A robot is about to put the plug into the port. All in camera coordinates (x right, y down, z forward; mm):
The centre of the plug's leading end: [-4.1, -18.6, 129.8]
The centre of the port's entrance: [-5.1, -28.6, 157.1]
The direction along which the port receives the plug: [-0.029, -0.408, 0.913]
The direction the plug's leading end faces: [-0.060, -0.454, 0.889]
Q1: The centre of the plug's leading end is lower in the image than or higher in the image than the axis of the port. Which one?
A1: higher

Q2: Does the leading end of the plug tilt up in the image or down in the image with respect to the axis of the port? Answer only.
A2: up

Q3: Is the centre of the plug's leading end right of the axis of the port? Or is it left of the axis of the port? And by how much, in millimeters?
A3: 0.1 mm right

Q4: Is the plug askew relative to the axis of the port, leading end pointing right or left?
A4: left
